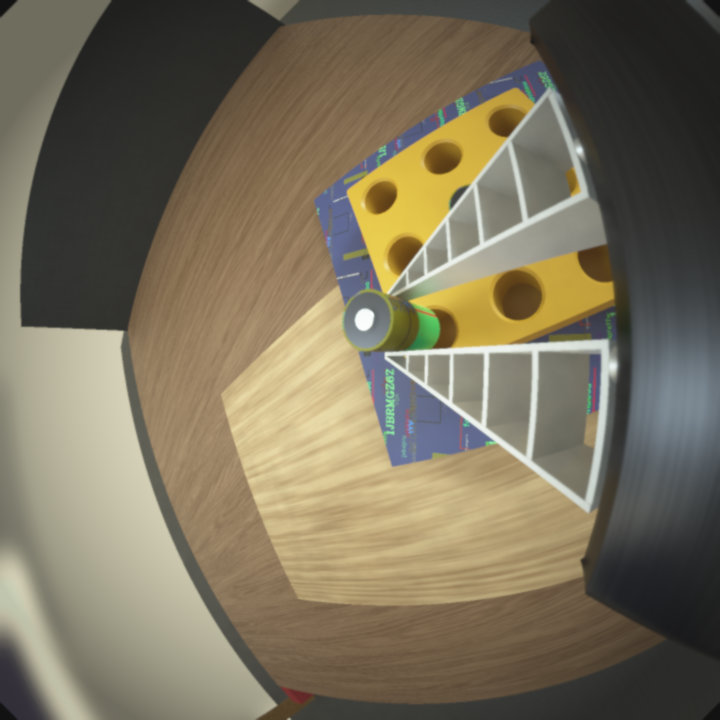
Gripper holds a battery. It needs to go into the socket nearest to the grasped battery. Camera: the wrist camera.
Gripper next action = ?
It's lined up and straight, so slide it straight in.
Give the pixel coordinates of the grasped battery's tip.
(418, 329)
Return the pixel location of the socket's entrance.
(433, 331)
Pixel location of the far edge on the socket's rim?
(412, 327)
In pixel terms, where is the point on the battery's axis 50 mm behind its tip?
(365, 319)
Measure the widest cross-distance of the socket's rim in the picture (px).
47 px
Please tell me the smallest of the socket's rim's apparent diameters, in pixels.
43 px
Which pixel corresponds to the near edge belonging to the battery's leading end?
(439, 334)
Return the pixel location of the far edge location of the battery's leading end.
(398, 325)
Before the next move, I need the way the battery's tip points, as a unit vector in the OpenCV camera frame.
[0.59, 0.00, 0.81]
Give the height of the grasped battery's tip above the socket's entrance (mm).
20 mm
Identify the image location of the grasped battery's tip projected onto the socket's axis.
(419, 328)
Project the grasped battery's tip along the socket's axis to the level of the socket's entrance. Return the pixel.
(432, 332)
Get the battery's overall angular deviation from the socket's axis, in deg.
0 degrees
